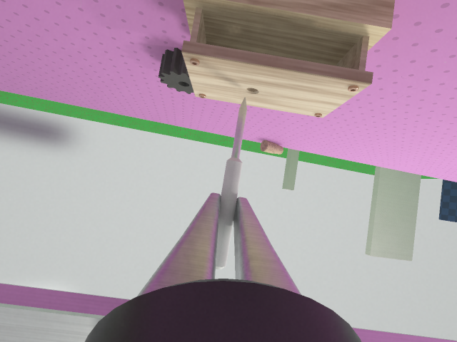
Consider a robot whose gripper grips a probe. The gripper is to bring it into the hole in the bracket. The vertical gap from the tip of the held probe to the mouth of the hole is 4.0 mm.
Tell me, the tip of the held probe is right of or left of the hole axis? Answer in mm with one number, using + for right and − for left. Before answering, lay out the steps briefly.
Tip at [245, 97], hole at [251, 91]
Gap along the axis ≈ 4.0 mm
Pushed straight in, it lands at [246, 90]
Its miss has a component of 5.8 px left
Scale that way ≈ 1.76 px/mm
Offset = 5.8 / 1.76 = 3.3 mm
=> -3.3
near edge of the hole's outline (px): [252, 88]
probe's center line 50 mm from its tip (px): [231, 184]
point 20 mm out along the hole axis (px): [246, 125]
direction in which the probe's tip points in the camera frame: [0.16, -0.98, 0.07]
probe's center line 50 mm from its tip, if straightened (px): [231, 184]
